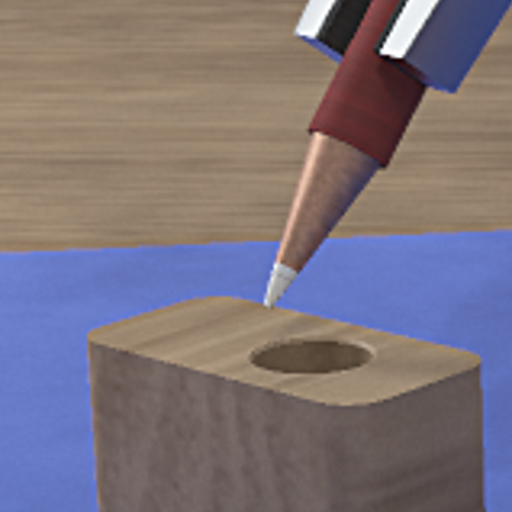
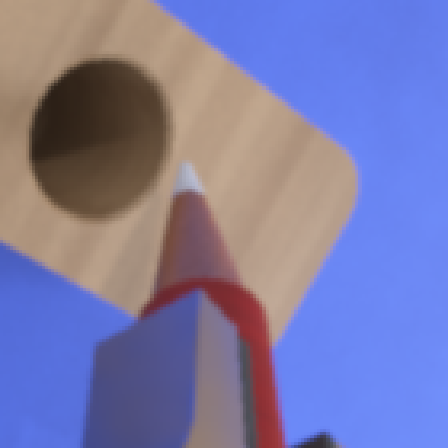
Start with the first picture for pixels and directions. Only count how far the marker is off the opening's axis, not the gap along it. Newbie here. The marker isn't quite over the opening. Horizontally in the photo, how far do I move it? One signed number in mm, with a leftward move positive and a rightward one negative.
-6.2 mm

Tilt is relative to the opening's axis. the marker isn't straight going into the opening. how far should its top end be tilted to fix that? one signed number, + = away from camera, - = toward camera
-20°

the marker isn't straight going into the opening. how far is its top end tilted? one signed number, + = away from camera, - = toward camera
+20°

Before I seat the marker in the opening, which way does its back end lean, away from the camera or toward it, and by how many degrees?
Away from the camera, by 20 degrees.

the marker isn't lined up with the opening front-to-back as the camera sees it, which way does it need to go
forward, toward the camera

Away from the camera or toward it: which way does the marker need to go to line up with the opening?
toward

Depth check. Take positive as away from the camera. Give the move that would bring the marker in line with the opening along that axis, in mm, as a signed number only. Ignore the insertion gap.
-3.5

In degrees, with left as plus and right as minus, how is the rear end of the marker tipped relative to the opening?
-29°
